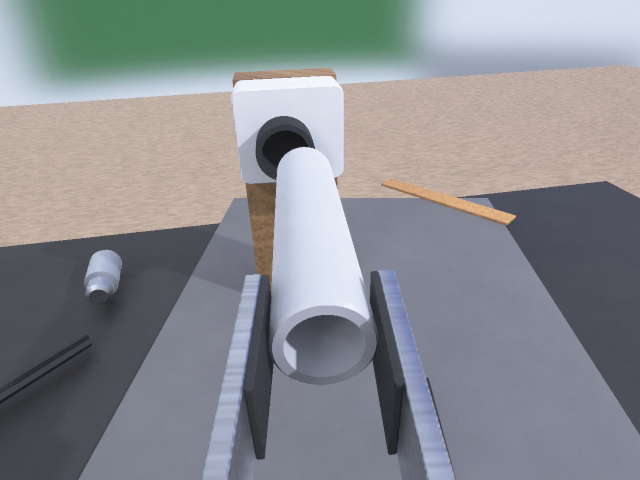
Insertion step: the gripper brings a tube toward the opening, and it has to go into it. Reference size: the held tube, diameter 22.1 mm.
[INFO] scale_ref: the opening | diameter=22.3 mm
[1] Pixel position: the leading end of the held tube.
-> [304, 174]

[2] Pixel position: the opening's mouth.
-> [285, 154]

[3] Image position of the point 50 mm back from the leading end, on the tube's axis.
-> [311, 231]

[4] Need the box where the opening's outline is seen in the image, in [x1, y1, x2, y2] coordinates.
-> [261, 130, 309, 176]

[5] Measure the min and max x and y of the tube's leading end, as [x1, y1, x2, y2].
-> [277, 147, 331, 199]

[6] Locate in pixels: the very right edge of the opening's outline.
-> [309, 149]

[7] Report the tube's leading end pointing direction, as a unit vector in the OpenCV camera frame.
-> [-0.07, -0.48, 0.88]

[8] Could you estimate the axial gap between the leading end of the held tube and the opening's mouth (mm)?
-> 32.2 mm

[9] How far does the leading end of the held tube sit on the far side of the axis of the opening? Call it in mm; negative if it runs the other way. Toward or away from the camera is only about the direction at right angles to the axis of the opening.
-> -1.6

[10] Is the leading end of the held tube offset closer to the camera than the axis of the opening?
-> Yes

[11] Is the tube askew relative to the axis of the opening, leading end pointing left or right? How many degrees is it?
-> Right, 2°

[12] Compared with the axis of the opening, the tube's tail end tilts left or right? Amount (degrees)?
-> Left, 2°

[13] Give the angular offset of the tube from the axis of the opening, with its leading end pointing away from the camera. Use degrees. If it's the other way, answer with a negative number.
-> 2

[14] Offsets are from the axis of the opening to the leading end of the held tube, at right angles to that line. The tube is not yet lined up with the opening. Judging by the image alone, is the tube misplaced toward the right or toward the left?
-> Toward the right

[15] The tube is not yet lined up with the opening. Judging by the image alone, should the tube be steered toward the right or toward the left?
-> Toward the left
